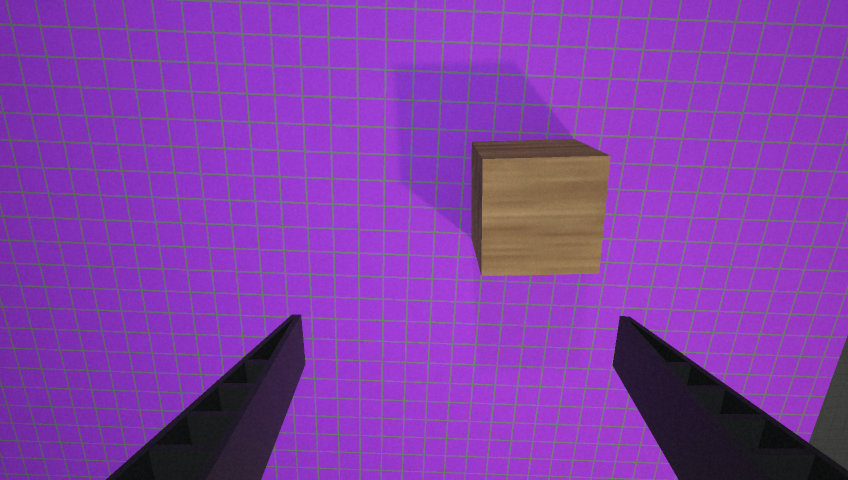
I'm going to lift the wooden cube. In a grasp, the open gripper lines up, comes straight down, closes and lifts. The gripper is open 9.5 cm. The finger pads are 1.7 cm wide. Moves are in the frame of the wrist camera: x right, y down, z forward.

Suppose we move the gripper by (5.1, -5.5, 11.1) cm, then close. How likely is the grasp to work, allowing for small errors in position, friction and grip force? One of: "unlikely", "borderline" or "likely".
likely

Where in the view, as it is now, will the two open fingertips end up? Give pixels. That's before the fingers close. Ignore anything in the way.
(451, 194) and (630, 194)

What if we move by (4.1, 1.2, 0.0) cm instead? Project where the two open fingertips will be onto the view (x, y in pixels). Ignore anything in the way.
(439, 379) and (752, 381)

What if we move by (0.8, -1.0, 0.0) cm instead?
(328, 306) and (640, 307)

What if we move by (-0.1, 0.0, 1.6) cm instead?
(311, 330) and (594, 331)

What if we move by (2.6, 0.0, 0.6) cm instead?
(390, 336) and (691, 337)

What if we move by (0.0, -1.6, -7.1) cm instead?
(192, 333) and (793, 336)

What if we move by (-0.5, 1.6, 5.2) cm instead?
(322, 352) and (553, 353)

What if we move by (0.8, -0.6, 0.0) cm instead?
(329, 321) and (642, 322)

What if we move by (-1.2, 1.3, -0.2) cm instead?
(261, 382) and (577, 384)
